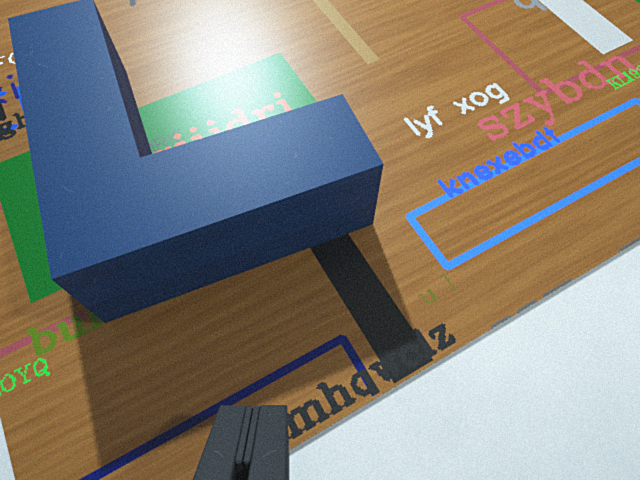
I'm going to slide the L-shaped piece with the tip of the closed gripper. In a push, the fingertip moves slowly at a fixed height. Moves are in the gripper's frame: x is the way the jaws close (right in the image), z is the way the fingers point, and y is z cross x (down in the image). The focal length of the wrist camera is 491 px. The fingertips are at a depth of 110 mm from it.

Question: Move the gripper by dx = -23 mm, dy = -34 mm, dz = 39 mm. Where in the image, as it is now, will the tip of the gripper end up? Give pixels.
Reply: [181, 231]

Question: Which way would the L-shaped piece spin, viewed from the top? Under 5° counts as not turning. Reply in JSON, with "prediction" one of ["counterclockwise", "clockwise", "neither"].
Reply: {"prediction": "neither"}
